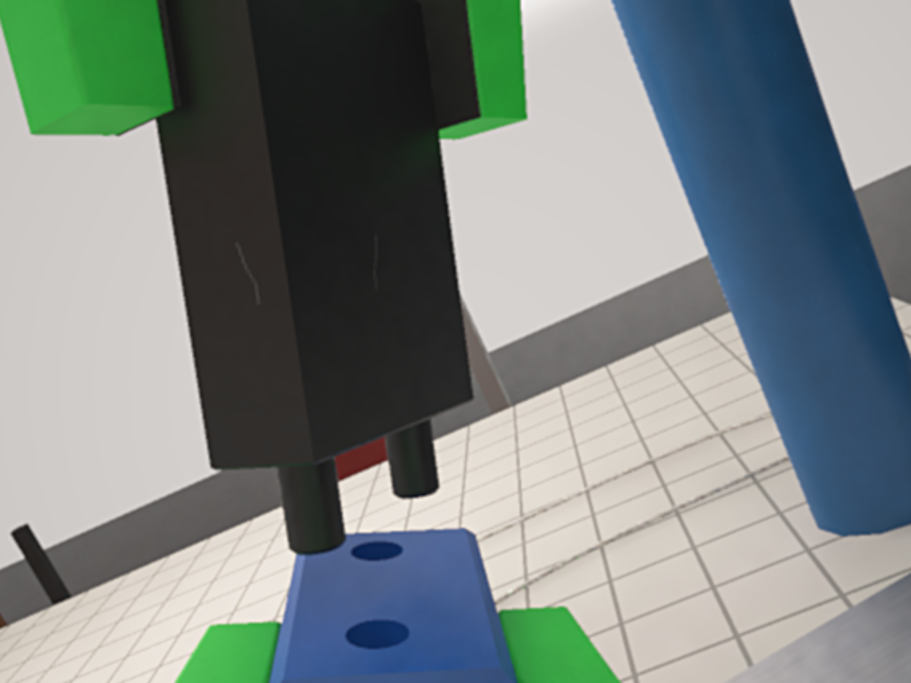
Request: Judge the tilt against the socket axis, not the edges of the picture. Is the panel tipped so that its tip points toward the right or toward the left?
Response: Its tip points toward the right.
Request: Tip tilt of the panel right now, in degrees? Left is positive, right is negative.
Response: -6°
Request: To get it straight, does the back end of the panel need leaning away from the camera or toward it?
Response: Toward the camera
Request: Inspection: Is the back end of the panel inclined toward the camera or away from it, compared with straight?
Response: The back end is inclined 7° away from the camera.
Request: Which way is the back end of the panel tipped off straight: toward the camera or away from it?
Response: The back end is tipped away from the camera.
